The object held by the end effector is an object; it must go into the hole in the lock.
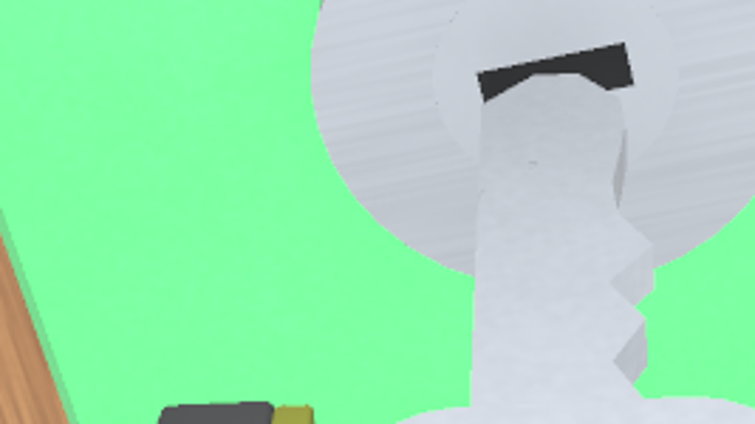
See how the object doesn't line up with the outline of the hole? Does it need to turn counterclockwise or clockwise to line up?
counterclockwise
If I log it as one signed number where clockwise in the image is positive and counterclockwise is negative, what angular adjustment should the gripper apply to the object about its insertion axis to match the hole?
-9.9°
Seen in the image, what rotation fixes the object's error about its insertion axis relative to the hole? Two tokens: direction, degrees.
anticlockwise 9.9
